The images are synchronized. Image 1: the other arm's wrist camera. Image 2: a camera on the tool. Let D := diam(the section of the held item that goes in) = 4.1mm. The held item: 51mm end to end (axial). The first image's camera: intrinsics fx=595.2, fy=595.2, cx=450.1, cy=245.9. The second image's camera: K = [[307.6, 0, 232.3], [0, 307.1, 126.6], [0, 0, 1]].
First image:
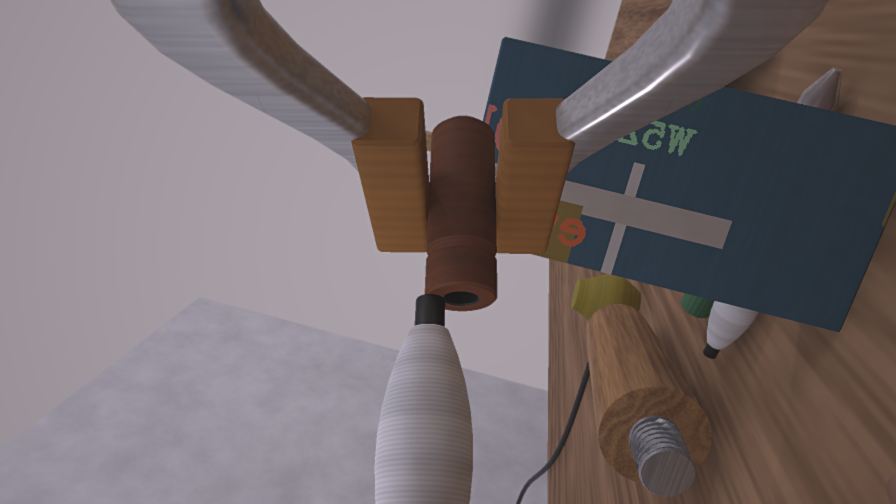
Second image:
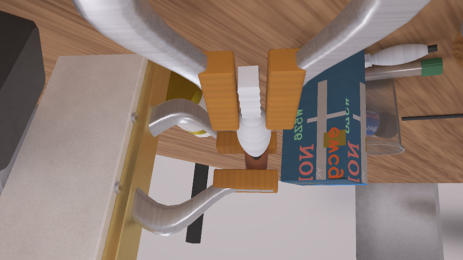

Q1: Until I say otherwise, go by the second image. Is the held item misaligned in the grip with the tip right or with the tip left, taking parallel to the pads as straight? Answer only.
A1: right
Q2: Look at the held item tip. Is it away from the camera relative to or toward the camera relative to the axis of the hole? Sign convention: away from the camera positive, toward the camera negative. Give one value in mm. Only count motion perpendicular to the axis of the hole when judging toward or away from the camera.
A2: -4.2
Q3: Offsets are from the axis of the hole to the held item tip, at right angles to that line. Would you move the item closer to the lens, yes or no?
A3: No
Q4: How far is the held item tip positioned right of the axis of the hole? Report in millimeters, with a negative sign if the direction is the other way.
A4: 0.0
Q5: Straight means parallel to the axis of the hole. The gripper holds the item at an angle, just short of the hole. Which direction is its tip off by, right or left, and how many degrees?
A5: Right, 2 degrees
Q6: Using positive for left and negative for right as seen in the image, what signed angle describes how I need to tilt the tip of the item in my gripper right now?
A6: 2°
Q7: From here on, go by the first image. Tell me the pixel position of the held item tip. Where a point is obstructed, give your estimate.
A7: [430, 300]
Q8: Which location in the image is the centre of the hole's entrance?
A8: [460, 298]
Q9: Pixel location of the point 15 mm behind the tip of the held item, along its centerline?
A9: [426, 407]
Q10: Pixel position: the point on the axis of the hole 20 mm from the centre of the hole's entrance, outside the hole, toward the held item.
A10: [459, 448]
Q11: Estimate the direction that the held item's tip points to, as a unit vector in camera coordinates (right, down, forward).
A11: [0.02, -0.86, 0.50]
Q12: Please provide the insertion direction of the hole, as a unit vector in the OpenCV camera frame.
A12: [0.02, -0.88, 0.47]
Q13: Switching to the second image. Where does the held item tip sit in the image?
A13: [256, 155]
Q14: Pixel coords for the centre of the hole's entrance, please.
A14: [256, 146]
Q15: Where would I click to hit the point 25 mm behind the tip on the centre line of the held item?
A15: [253, 125]
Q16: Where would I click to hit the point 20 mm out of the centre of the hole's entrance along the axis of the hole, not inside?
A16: [256, 122]
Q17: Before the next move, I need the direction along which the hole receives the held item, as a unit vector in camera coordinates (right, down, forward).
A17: [0.07, 0.49, 0.87]
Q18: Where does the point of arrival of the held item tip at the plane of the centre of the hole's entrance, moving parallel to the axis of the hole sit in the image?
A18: [256, 155]
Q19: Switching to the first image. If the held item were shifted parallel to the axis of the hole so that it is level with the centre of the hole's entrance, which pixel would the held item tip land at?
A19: [430, 298]
